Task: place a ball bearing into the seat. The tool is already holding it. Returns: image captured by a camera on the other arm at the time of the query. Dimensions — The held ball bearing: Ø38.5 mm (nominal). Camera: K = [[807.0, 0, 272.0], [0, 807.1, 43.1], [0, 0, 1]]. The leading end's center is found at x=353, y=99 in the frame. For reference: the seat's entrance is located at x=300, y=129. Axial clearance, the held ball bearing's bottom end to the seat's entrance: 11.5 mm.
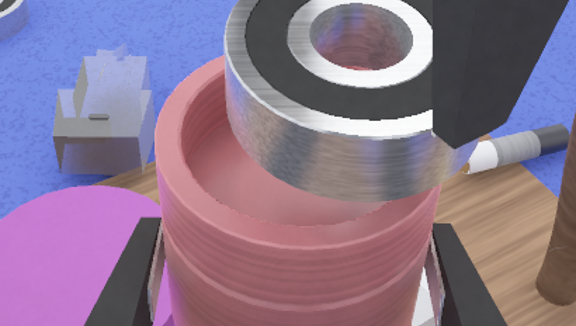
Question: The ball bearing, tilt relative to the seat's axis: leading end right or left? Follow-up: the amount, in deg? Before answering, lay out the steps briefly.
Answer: Leading end at x=353, y=99
10 mm back along its center line: x=359, y=49
If it were straight, that would be at x=359, y=47
The difference has a component of 0.5 px right
At about 7.02 px/mm, that's 0.5 / 7.02 = 0.1 mm
Its back end leans asin(0.1 / 10) = 1° that way, so its leading end points left
So: Left, 1 degree
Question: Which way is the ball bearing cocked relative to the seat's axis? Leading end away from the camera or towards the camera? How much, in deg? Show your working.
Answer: Leading end at x=353, y=99
10 mm back along its center line: x=359, y=49
If it were straight, that would be at x=359, y=47
The difference has a component of 2.5 px towards the camera
At about 4.32 px/mm, that's 2.5 / 4.32 = 0.6 mm
Its back end leans asin(0.6 / 10) = 3° that way, so its leading end points away from the camera
So: Away, 3 degrees
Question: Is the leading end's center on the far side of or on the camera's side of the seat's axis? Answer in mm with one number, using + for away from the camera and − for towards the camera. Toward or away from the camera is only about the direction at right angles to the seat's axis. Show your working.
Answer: Leading end at x=353, y=99, seat at x=300, y=129
Gap along the axis ≈ 11.5 mm
Pushed straight in, it lands at x=347, y=152
Its miss has a component of 18.8 px towards the camera
Scale that way ≈ 4.37 px/mm
Offset = 18.8 / 4.37 = 4.3 mm
So: -4.3
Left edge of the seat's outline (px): x=182, y=119
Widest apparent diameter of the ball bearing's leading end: 257 px
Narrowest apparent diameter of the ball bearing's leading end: 182 px
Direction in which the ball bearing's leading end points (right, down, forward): [-0.02, 0.75, 0.66]
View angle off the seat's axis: 46 degrees
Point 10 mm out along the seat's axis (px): x=302, y=83
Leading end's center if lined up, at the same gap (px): x=303, y=76
